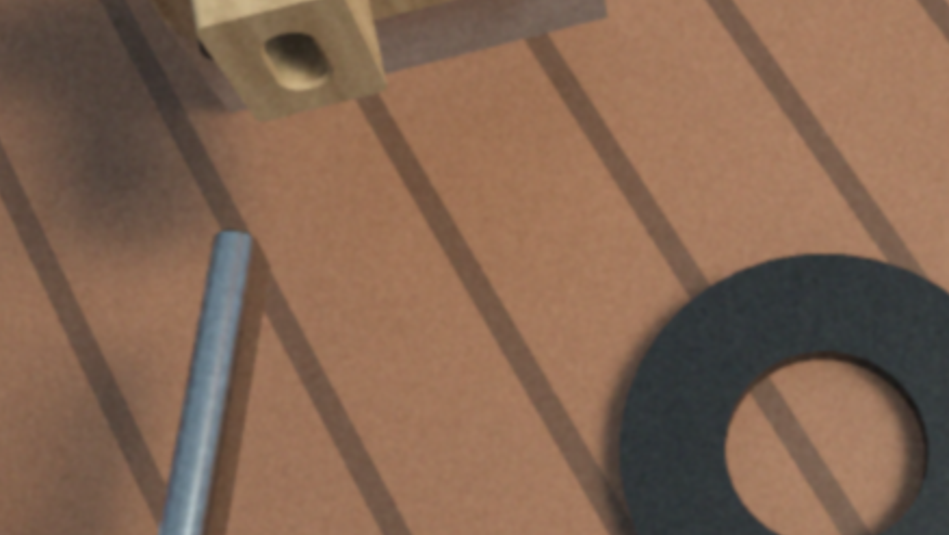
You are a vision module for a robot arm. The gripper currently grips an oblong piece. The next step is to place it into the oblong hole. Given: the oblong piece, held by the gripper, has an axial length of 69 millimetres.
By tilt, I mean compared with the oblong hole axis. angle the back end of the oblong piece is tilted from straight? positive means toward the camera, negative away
+2°

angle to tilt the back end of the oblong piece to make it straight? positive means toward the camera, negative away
-2°

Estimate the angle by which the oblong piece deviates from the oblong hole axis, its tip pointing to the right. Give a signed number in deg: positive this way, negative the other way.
17

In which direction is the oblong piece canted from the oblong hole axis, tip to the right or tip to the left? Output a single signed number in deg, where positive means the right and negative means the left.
17

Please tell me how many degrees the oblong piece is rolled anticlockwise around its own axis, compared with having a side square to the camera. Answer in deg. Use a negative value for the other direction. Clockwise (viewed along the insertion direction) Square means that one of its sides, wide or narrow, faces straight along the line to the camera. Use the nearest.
18

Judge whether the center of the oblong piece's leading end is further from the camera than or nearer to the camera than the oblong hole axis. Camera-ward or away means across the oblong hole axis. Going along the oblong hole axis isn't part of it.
further

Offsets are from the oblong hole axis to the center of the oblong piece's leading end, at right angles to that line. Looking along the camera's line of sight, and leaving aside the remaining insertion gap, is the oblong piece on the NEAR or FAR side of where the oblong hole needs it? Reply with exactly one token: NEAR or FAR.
FAR

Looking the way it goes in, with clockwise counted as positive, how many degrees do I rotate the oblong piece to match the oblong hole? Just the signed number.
-5
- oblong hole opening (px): (297,61)
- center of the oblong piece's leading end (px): (243,248)
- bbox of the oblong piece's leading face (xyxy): [220, 228, 265, 266]
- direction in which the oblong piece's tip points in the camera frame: [0.05, -0.92, 0.39]
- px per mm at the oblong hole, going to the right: 9.9
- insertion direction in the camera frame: [-0.24, -0.92, 0.31]
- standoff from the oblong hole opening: 14.6 mm
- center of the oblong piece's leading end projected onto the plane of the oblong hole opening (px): (222,128)
